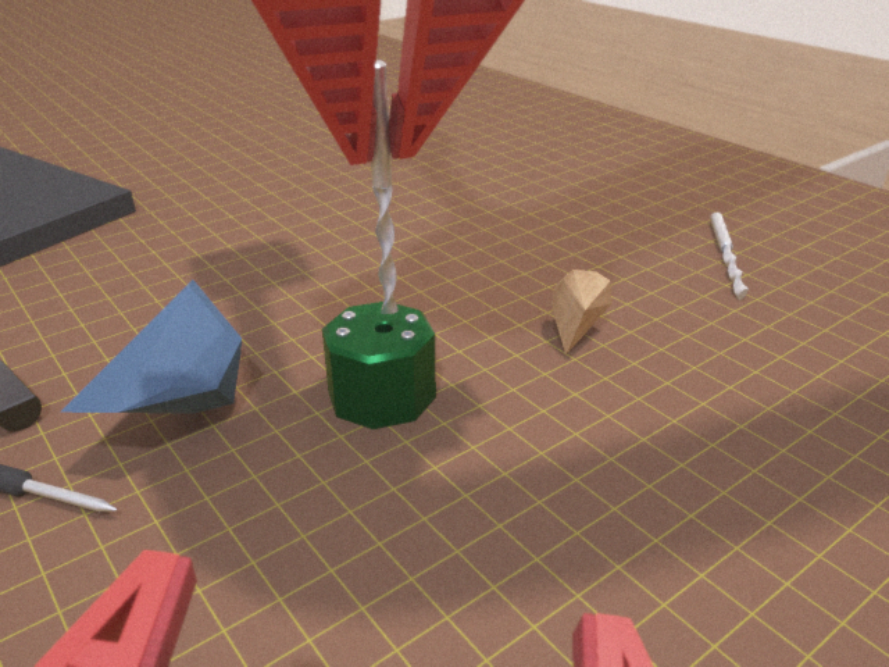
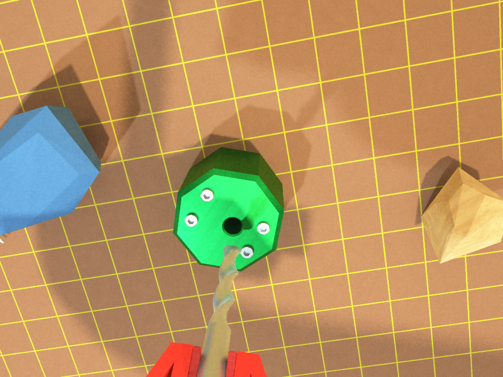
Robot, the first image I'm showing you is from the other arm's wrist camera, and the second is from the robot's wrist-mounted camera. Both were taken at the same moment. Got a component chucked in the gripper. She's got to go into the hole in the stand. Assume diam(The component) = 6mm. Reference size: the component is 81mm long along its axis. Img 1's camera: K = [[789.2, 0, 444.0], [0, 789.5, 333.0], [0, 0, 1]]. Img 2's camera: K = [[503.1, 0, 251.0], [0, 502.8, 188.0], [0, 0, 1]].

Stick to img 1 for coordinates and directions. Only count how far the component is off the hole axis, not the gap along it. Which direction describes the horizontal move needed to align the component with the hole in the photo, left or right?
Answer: Left
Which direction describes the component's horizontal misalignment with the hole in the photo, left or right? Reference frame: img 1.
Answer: Right
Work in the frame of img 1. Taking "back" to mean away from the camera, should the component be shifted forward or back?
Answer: back
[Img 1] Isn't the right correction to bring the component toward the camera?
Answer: No
